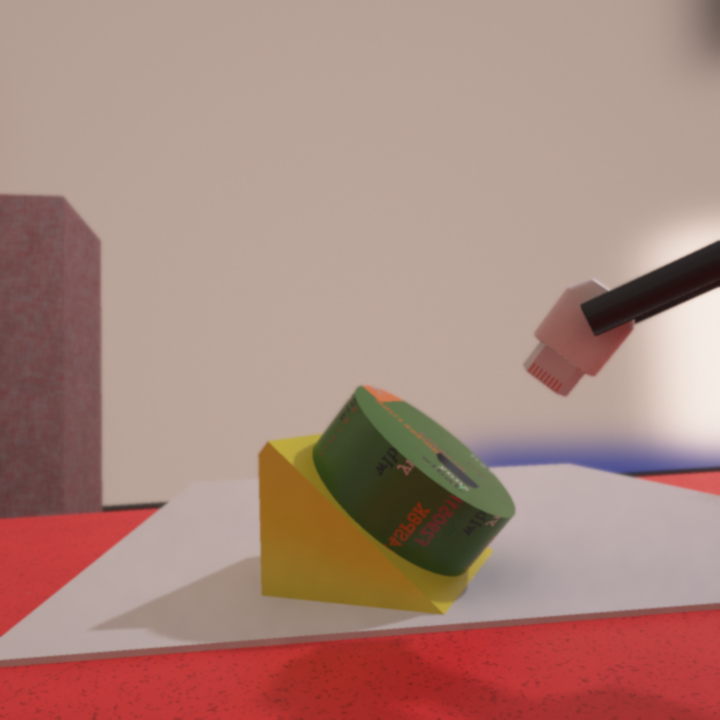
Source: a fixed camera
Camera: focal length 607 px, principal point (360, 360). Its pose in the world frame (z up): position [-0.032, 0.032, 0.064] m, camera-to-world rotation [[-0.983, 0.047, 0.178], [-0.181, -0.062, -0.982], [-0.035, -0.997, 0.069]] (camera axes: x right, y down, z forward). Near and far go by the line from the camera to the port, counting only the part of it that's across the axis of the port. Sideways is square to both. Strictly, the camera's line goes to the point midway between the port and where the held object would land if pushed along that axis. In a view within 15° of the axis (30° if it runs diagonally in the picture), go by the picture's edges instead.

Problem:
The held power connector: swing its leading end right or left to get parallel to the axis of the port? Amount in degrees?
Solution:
Left, 1 degree
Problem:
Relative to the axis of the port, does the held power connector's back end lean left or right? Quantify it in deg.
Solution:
Left, 1 degree
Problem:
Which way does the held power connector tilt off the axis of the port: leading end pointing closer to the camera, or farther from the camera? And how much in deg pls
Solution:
Farther, 11 degrees
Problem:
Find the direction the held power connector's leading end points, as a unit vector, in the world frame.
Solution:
[0.58, -0.33, -0.74]
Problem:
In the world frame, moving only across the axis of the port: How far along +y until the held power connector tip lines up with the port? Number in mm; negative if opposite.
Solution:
0.0
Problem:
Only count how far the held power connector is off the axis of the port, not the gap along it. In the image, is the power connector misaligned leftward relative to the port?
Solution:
No
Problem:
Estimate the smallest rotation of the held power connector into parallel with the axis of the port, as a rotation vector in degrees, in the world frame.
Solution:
[8, -2, 7]
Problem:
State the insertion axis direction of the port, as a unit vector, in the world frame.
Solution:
[0.64, -0.14, -0.75]
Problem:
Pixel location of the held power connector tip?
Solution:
(544, 380)
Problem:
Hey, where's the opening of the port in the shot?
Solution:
(456, 470)
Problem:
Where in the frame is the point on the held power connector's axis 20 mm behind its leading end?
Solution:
(581, 333)
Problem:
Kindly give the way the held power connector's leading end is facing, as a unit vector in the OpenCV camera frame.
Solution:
[-0.49, 0.79, 0.37]
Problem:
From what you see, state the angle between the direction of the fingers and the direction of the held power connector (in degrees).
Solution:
30 degrees
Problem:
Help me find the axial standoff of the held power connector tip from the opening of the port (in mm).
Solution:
43.8 mm
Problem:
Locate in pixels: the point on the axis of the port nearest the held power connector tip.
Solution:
(534, 373)
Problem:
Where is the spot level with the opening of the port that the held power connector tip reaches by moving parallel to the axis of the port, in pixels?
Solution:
(464, 477)
